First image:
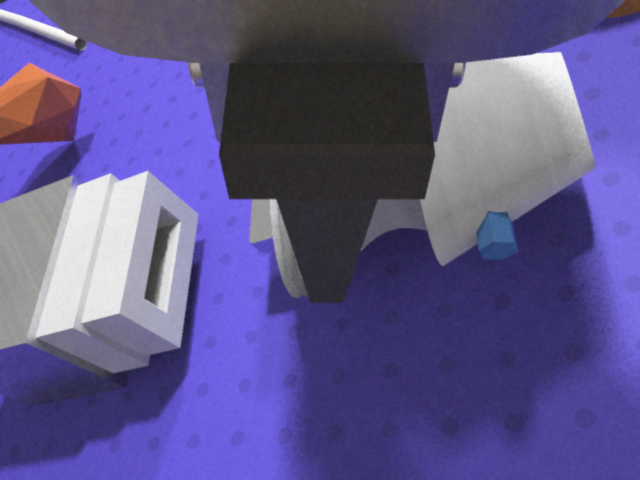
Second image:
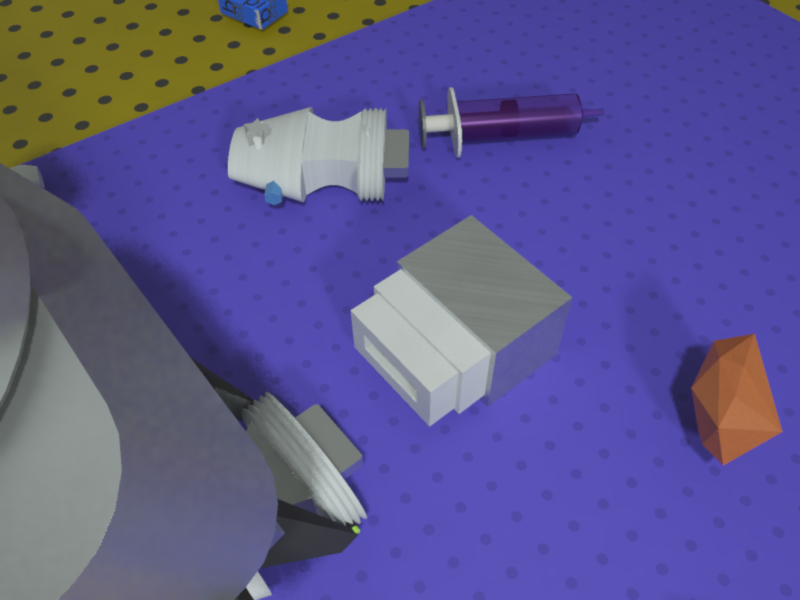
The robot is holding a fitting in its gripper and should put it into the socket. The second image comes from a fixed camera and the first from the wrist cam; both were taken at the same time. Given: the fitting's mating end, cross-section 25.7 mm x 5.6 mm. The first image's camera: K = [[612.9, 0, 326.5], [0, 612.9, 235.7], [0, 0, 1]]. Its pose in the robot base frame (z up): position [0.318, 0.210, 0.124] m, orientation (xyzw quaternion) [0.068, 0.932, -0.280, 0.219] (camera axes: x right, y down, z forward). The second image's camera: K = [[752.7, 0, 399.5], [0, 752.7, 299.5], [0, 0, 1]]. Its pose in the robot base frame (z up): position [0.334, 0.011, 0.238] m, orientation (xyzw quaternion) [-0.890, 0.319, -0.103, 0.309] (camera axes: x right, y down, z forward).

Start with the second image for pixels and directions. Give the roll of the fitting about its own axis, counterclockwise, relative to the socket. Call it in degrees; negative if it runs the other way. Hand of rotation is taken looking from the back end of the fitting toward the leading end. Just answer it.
1

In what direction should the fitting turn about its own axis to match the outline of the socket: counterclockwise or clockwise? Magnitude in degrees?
1° clockwise

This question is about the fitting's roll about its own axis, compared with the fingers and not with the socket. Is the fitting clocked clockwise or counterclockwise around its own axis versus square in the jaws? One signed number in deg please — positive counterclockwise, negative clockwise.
0

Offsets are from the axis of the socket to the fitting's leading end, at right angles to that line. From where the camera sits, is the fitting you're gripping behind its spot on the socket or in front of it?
In front

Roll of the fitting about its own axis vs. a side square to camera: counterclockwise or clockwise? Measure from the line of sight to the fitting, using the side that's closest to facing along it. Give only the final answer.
counterclockwise
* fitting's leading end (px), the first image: (257, 207)
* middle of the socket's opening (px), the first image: (163, 257)
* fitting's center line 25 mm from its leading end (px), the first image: (345, 179)
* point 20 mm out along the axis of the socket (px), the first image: (226, 239)
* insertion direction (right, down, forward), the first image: [-0.89, 0.25, 0.37]
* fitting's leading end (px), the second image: (340, 433)
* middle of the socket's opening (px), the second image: (389, 368)
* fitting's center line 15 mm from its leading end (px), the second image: (302, 459)
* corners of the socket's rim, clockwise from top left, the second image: (364, 336), (415, 389), (415, 400), (365, 348)
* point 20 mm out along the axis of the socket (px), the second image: (343, 400)
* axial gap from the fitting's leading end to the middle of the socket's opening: 27.6 mm
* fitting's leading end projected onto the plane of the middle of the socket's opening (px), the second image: (405, 387)
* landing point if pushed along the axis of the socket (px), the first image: (171, 233)
